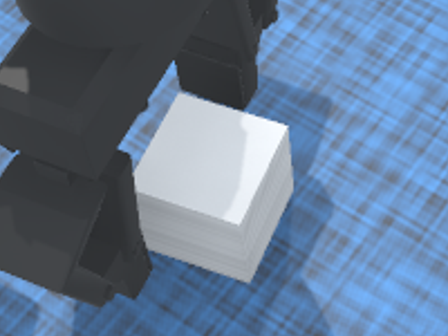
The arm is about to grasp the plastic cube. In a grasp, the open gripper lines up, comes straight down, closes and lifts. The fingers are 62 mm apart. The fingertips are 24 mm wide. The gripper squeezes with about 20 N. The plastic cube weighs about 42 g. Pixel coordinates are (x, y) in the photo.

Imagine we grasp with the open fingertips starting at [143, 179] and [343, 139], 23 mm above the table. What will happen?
A finger hits the plastic cube on the way in.
